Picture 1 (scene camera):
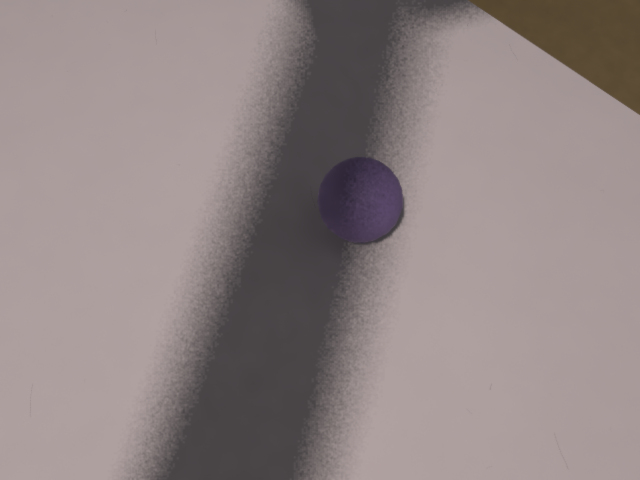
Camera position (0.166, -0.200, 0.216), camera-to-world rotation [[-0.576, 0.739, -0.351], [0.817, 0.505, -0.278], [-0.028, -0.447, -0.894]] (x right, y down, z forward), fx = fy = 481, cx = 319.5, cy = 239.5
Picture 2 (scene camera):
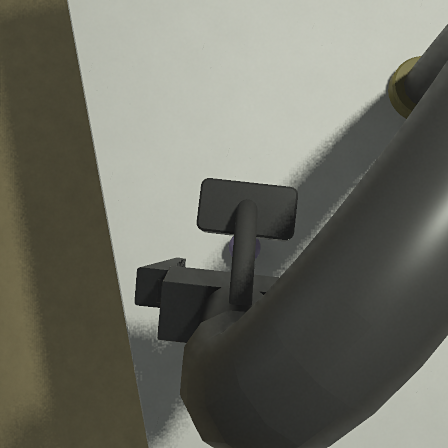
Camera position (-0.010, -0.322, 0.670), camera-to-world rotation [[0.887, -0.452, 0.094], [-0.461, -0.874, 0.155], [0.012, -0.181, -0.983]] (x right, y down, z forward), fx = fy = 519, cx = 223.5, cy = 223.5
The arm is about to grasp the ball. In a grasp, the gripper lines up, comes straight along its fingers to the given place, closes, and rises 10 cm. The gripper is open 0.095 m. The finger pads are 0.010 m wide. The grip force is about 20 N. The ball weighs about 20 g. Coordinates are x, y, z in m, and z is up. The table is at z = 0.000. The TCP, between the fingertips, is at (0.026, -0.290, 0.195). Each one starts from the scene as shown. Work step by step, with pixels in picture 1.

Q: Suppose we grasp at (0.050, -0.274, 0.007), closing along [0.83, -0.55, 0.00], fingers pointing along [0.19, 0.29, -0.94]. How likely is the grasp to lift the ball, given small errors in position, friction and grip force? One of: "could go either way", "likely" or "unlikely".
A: Open fingertips: (256, 211) and (426, 152)
Their height above the table: 0.007 m
Way in: clear.
The fingers overlap it by 0.013 m from their tips.
They meet a corner or a slope.
That's too steep for friction to hold.
Answer: unlikely

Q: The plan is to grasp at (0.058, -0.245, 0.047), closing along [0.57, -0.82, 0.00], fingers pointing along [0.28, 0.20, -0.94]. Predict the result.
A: Open fingertips: (278, 177) and (506, 174)
Their height above the table: 0.047 m
Way in: clear.
Between the pads: nothing. They close 0.005 m short of it.
Answer: The fingers miss it, and close on air.

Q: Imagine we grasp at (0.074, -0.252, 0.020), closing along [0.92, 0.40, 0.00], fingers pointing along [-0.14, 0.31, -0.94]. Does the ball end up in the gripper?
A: Open fingertips: (336, 325) and (371, 145)
Their height above the table: 0.020 m
Way in: clear.
The fingers overlap it by 0.021 m from their tips.
Width at the pads: 0.039 m
Once gripped, the pads press on it head-on.
Weight: about 20 g
Center of mass: (360, 200)
The pads can hold that.
Answer: Yes.
